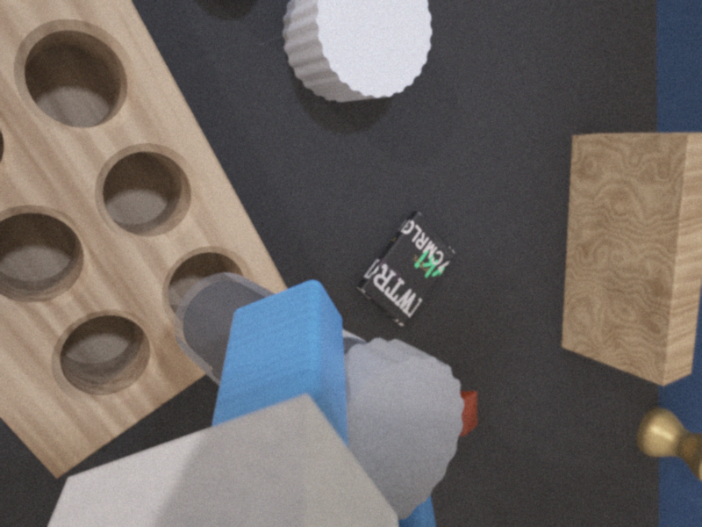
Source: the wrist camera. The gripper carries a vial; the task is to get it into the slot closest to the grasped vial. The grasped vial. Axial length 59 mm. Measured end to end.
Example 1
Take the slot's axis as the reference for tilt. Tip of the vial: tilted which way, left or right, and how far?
7° to the left
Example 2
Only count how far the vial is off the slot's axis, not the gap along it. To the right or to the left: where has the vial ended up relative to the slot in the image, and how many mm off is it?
To the left, 7 mm
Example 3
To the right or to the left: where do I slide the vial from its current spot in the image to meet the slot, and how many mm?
To the right, 7 mm
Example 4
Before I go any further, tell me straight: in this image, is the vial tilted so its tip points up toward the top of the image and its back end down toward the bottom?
Yes
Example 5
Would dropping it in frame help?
Yes
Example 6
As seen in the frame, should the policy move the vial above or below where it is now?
Below
